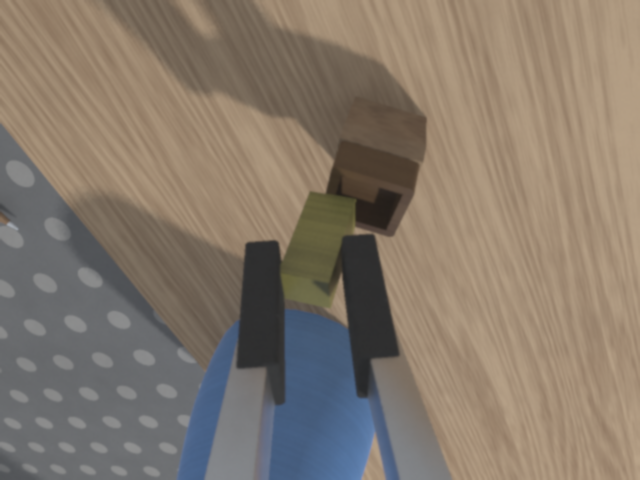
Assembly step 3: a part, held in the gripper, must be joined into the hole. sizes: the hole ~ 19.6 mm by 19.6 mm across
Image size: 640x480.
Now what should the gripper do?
Turn the part 11.7° clockwise, as seen from its rear end. Move the part 9.3 mm to the right and 6.5 mm toward the viewer. Then slide it straight in.

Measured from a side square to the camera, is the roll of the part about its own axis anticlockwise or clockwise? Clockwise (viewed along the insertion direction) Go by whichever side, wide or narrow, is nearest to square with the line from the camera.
Anticlockwise

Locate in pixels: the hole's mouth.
[364, 204]

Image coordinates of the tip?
[333, 209]

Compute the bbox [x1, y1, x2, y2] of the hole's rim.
[330, 175, 403, 230]

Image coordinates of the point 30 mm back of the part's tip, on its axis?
[307, 285]

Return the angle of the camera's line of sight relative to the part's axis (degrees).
51.8°

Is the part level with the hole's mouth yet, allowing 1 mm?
Yes

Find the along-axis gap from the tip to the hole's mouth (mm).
0.4 mm

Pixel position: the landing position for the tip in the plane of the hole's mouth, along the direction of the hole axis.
[333, 208]

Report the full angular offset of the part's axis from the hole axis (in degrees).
1.5°
